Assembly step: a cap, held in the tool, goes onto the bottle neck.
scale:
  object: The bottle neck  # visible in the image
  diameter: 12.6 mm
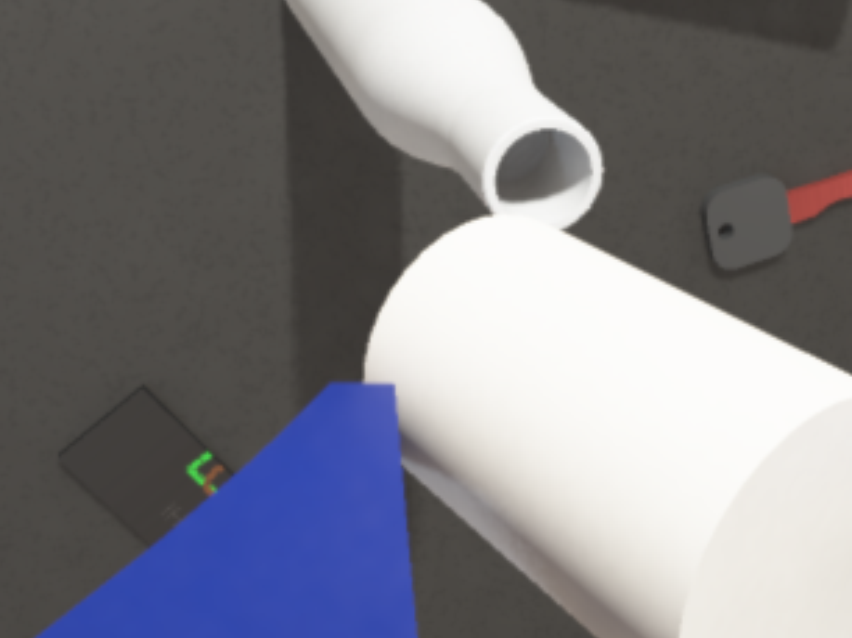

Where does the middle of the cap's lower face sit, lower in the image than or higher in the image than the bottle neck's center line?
higher

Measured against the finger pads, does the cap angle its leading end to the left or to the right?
left

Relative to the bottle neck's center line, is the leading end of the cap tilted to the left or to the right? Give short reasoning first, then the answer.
Leading end at [477, 344]
20 mm back along its center line: [723, 509]
If it were straight, that would be at [596, 537]
The difference has a component of 141.0 px to the right
At about 19.56 px/mm, that's 141.0 / 19.56 = 7.2 mm
Its rear end leans asin(7.2 / 20) = 21° that way, so its leading end points to the left
Answer: left

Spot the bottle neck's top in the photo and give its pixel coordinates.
[543, 177]

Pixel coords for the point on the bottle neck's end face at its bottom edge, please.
[541, 235]

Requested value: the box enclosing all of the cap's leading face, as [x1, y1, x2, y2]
[361, 214, 581, 471]

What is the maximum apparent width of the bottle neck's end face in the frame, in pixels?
125

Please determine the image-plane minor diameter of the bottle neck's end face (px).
112

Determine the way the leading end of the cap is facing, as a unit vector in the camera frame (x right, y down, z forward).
[-0.52, -0.24, 0.82]

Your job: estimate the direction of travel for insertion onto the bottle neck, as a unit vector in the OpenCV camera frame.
[-0.18, -0.26, 0.95]

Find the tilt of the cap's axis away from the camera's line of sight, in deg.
46

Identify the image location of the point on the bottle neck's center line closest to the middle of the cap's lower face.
[751, 378]

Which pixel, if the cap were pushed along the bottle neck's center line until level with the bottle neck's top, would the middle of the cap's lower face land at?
[357, 147]

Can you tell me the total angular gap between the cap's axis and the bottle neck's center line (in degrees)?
21
